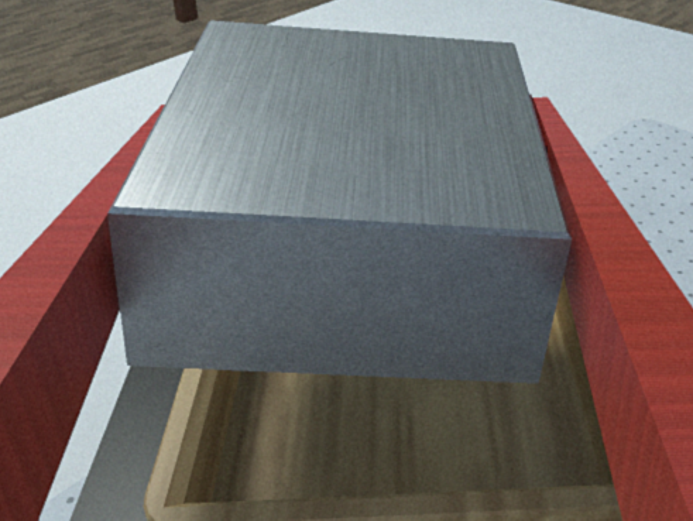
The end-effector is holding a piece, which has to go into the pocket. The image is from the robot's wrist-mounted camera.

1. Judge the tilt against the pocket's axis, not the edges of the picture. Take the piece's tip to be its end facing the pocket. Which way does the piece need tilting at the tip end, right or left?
Right
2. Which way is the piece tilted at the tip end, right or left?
Left
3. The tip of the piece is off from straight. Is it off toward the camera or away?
away
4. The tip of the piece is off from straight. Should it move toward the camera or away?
toward
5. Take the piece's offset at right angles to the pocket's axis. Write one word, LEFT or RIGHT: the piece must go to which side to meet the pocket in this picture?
RIGHT
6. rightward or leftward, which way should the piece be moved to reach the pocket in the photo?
rightward
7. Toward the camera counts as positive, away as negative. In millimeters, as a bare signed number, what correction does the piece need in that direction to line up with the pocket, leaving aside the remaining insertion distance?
3
